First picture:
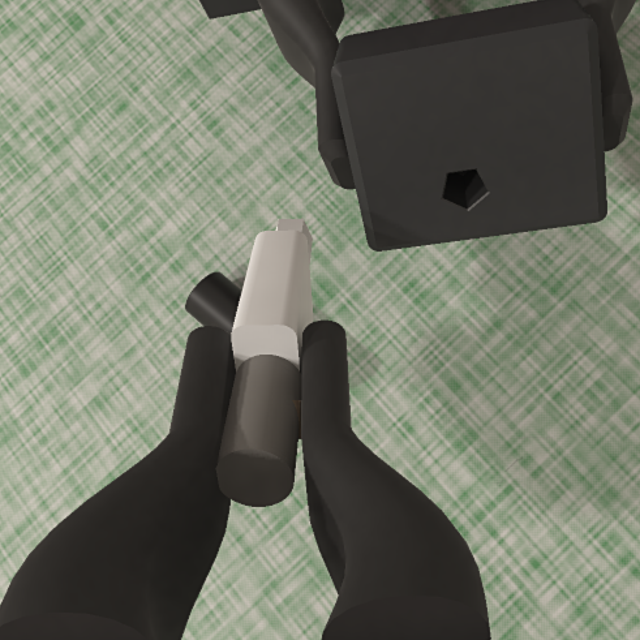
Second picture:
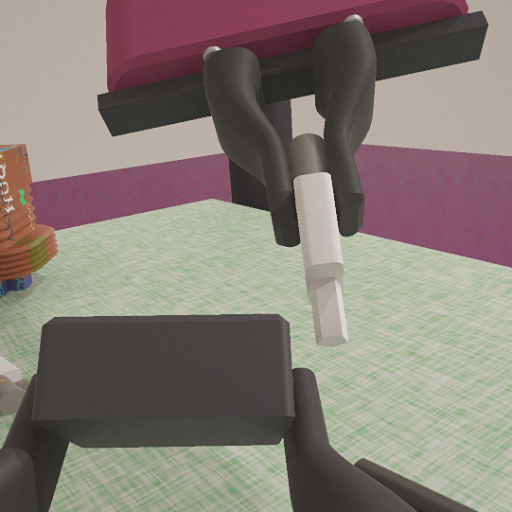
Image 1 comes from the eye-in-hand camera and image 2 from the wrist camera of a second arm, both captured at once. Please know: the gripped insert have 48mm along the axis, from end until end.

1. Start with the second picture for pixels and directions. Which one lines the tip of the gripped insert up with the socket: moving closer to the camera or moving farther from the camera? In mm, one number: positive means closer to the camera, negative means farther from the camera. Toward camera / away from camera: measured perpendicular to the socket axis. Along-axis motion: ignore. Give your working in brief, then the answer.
The second picture: tip at [332, 341], socket at [189, 352]
The first picture: tip at [292, 232], socket at [464, 189]
Let g be the gap along the axis, d the offset away from the second picture's camera, and s the offset to the right in the second picture
s ≈ 27.3 mm
In the second picture it looks 2.2 mm out along the axis: 0.96 g - 0.27 d + 0.04 s = 2.2
In the first picture it looks 3.3 mm out along the axis: 0.44 g + 0.9 d - 0.04 s = 3.3
Solving: g = 2.2 mm, d = 3.8 mm
So: +3.8
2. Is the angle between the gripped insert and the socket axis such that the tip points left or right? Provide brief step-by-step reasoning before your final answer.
Tip at [332, 341]
30 mm back along its center line: [315, 212]
If it were straight, that would be at [321, 206]
The difference has a component of 5.1 px left
At about 4.7 px/mm, that's 5.1 / 4.7 = 1.1 mm
Its tail end leans asin(1.1 / 30) = 2° that way, so its tip points right
So: right
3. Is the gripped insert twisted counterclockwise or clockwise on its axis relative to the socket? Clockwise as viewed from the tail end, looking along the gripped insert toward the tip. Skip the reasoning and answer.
clockwise
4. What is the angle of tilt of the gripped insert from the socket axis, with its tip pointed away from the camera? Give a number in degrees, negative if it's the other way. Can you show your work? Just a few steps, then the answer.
Tip at [332, 341]
30 mm back along its center line: [315, 212]
If it were straight, that would be at [321, 206]
The difference has a component of 5.5 px farther from the camera
At about 2.39 px/mm, that's 5.5 / 2.39 = 2.3 mm
Its tail end leans asin(2.3 / 30) = 4° that way, so its tip points closer to the camera
So: -4
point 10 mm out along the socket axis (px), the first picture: [468, 220]
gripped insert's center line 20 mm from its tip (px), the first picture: [280, 312]
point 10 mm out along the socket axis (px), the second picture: [190, 302]
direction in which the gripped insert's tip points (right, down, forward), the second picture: [0.05, 0.90, -0.44]
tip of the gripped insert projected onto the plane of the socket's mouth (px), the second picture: [333, 353]
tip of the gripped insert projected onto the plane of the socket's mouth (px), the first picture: [294, 225]
